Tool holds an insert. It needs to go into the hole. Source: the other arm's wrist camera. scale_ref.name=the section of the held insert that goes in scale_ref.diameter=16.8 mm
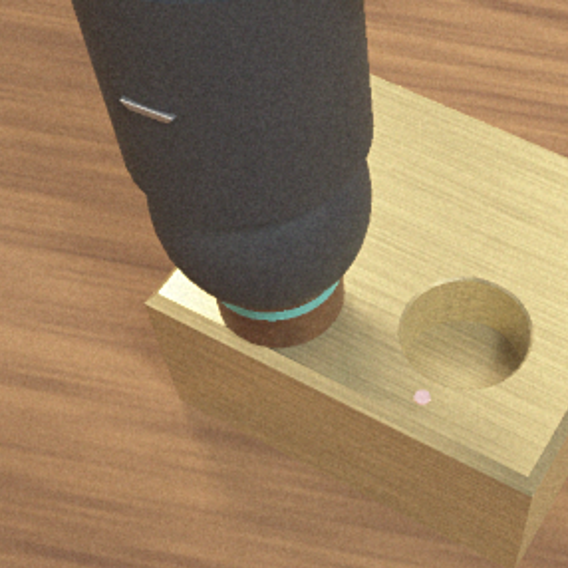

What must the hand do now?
Swing the insert's upper end 3 degrees to the near side, pivoting on its leading end. Move the insert 23.9 mm right and 5.8 mm to the near side. Then guide it straight in.
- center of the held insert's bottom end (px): (282, 299)
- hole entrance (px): (465, 331)
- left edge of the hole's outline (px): (401, 334)
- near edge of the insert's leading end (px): (281, 348)
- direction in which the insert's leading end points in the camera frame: [0.00, 0.49, 0.87]
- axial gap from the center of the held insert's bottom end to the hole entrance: 0.6 mm
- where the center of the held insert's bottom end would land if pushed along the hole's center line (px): (282, 302)
